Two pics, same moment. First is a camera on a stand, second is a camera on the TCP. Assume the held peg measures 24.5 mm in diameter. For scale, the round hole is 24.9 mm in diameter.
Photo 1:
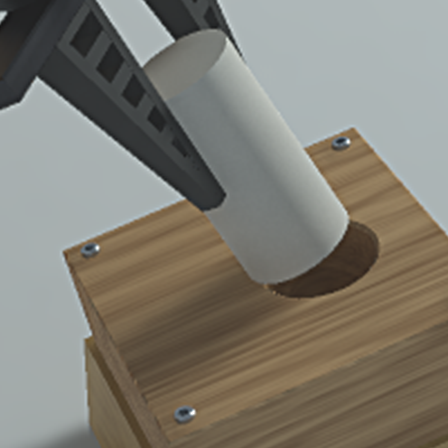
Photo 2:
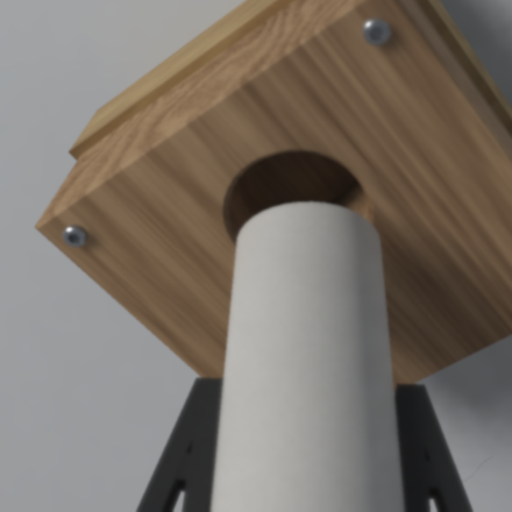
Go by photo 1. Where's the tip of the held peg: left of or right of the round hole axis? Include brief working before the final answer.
Tip at (297, 243), round hole at (317, 257)
Gap along the axis ≈ 5.5 mm
Pushed straight in, it lands at (303, 263)
Its miss has a component of 15.1 px left
Scale that way ≈ 4.73 px/mm
Offset = 15.1 / 4.73 = 3.2 mm
Answer: Left
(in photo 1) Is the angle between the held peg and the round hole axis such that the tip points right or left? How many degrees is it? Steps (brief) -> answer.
Tip at (297, 243)
30 mm back along its center line: (223, 136)
If it were straight, that would be at (263, 127)
The difference has a component of 41.0 px left
At about 4.88 px/mm, that's 41.0 / 4.88 = 8.4 mm
Its tail end leans asin(8.4 / 30) = 16° that way, so its tip points right
Answer: Right, 16 degrees
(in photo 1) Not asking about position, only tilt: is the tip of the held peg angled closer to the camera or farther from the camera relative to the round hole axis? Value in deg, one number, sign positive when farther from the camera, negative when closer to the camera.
-6
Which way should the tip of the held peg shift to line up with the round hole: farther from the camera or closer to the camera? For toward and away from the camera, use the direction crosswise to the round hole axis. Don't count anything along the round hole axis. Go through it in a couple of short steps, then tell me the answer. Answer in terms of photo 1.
Photo 1: tip at (297, 243), round hole at (317, 257)
Photo 2: tip at (308, 246), round hole at (298, 215)
Let g be the gap along the axis, d the offset away from photo 1's camera, and s the offset to the right in photo 1
s ≈ -3.2 mm
In photo 1 it looks 4.0 mm out along the axis: 0.81 g + 0.59 d = 4.0
In photo 2 it looks 2.1 mm across the axis (right is positive): -0.88 d - 0.47 s = 2.1
Solving: g = 5.4 mm, d = -0.7 mm
Answer: Farther
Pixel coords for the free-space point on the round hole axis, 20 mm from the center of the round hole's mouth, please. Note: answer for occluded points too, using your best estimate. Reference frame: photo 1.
(295, 182)
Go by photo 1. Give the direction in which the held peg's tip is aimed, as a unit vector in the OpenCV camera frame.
[0.54, 0.77, 0.34]
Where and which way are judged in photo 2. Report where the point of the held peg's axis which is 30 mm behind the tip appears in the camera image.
(307, 430)
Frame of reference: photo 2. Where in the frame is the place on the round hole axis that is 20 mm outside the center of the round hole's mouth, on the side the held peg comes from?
(292, 293)
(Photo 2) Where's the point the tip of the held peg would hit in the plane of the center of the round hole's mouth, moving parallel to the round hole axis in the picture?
(309, 227)
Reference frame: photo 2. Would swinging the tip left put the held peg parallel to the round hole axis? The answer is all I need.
No
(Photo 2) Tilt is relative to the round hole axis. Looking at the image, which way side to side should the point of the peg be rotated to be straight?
Right
